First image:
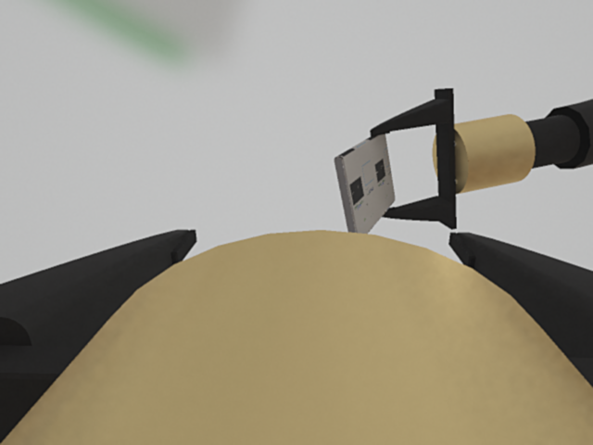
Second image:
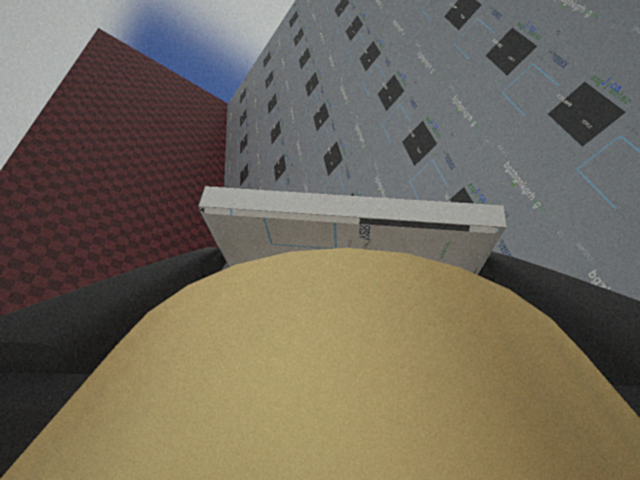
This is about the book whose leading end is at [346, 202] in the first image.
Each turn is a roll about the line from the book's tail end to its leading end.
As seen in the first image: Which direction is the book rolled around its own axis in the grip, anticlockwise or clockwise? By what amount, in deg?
4.2 deg anticlockwise
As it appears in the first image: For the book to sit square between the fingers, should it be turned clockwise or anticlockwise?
Clockwise
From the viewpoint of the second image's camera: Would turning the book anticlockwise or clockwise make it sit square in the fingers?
Anticlockwise
